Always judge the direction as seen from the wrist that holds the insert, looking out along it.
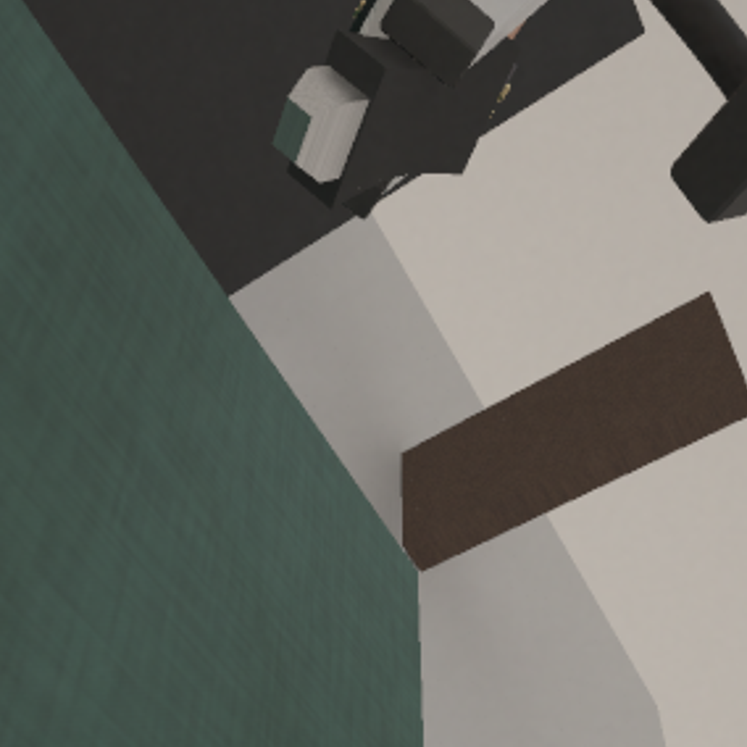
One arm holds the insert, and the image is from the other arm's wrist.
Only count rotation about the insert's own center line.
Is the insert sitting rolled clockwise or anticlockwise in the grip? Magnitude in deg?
12° clockwise
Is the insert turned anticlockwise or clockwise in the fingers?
Clockwise
